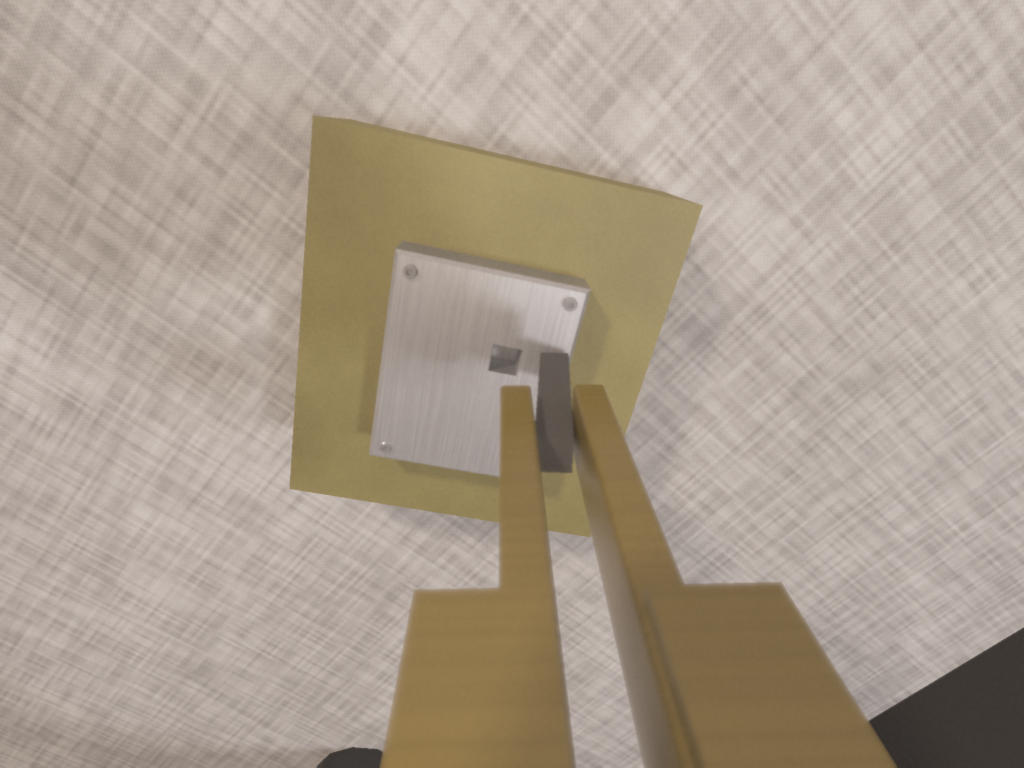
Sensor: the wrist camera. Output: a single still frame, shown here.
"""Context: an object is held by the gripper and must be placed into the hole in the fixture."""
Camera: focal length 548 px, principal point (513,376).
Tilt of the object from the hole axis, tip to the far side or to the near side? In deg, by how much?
2 degrees to the far side
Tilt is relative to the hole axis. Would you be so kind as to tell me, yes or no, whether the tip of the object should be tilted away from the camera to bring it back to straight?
No
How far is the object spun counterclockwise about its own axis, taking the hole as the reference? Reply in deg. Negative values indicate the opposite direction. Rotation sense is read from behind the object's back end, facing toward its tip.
+13
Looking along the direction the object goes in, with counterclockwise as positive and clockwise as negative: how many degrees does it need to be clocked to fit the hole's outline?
-13°
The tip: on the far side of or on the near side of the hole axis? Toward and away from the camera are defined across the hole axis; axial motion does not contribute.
Far side
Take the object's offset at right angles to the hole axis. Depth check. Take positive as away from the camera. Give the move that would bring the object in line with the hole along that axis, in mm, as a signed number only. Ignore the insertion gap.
-3.2
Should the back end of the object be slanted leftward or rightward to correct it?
It should be slanted rightward.
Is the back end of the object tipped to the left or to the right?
left
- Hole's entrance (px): (505,360)
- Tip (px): (554,365)
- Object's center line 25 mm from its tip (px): (553,398)
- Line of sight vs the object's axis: 22 degrees
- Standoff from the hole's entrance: 1.6 mm
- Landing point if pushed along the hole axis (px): (553,363)
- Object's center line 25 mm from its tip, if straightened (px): (561,399)
